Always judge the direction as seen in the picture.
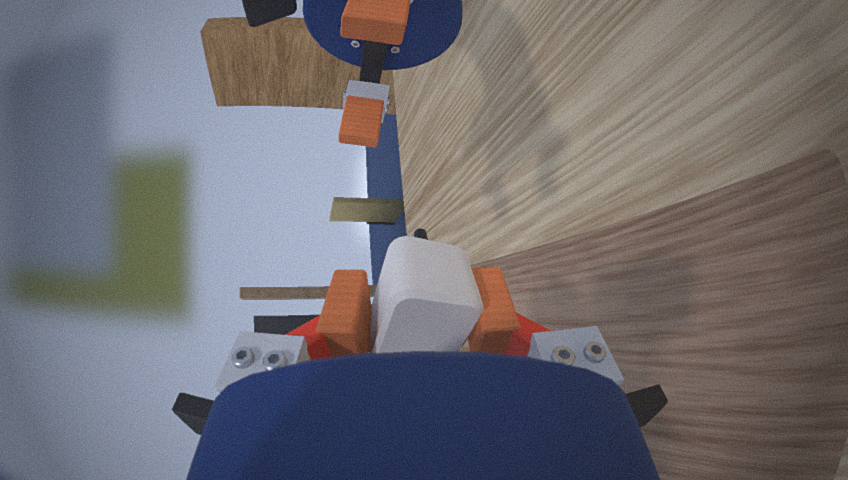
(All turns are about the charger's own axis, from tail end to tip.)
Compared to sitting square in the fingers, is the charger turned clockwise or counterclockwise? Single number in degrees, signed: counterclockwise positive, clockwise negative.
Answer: -17
